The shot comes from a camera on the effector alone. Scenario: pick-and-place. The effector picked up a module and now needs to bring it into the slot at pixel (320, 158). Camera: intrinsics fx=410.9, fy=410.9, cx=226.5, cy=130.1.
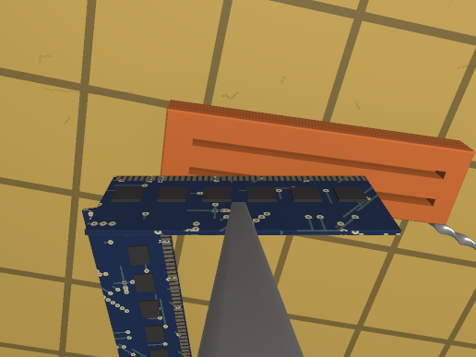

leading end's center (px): (239, 177)
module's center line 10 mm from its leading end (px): (240, 191)
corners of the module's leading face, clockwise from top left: (120, 175), (358, 175), (358, 179), (120, 179)
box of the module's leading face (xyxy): [120, 175, 358, 179]
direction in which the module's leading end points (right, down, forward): [0.00, -0.37, 0.93]
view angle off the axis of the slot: 28°
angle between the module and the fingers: 0°
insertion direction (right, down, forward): [0.00, -0.37, 0.93]

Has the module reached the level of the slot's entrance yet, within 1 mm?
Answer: yes
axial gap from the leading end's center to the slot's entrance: 0.1 mm
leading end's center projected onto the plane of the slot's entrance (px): (239, 177)
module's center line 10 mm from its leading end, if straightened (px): (240, 191)

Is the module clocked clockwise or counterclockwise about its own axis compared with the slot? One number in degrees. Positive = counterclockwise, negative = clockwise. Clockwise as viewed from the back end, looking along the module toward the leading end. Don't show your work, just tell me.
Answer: 8

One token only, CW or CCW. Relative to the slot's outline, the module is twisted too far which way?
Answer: CCW
